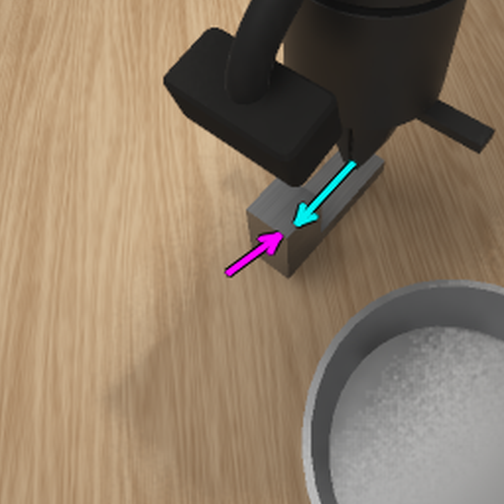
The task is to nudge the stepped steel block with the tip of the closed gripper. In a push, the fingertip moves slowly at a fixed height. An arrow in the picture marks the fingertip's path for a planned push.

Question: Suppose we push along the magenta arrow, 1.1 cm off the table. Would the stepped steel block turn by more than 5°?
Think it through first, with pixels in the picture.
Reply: The push goes from (228, 272) to (278, 236).
In the picture, it goes mostly right.
The center of mass is at (304, 212). Projected to the push's height, it's at (304, 217).
The push's line passes through the center of mass.
Pushing right, through the center of mass, slides it with almost no turn.
Answer: No
